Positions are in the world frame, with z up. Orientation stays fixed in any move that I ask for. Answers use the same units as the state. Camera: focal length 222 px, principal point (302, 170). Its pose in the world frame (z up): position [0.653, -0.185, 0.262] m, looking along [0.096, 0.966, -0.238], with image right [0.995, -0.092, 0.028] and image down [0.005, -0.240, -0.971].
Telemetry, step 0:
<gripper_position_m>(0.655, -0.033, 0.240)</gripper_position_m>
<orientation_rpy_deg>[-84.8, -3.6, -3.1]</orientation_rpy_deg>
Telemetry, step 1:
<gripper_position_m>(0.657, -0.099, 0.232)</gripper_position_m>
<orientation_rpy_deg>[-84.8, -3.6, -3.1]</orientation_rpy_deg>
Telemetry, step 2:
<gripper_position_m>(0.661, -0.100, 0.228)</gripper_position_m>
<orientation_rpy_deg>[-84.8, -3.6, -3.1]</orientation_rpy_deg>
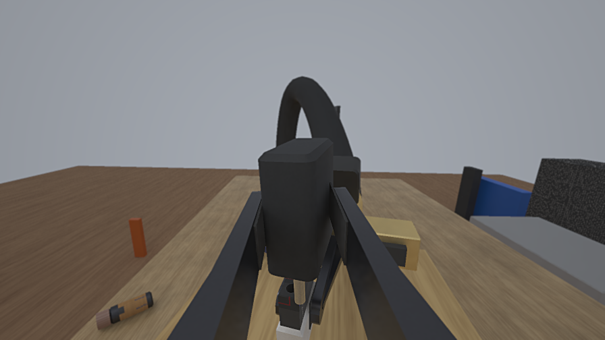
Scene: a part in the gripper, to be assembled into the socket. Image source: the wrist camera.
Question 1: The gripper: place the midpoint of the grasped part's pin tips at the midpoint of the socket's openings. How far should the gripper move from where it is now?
(-0.003, 0.010, -0.002)
